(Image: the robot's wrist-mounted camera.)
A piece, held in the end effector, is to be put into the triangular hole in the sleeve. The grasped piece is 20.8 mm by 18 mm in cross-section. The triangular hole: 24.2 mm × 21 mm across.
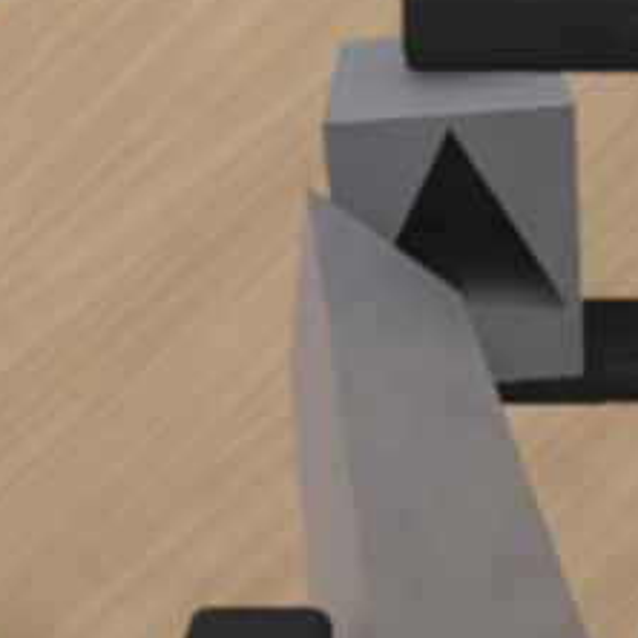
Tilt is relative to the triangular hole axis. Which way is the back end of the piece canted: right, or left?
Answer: It's canted right.
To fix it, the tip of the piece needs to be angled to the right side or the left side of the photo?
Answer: It needs to be angled to the right side.
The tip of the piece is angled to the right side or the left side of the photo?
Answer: It is angled to the left side.
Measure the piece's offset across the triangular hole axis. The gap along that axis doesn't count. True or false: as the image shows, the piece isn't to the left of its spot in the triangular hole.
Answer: False
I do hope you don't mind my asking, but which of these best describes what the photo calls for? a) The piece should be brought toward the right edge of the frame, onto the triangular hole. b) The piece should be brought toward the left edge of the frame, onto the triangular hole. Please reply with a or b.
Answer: a
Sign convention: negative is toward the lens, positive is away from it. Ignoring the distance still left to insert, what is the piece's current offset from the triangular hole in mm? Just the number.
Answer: 2.8
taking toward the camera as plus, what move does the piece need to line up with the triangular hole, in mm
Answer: +2.8 mm
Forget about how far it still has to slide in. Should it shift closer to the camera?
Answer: Yes
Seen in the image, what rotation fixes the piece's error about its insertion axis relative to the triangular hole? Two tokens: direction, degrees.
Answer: clockwise 18
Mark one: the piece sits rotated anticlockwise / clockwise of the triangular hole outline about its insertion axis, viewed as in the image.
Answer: anticlockwise
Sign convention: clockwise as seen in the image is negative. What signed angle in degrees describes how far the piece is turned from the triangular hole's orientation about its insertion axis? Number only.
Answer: 18
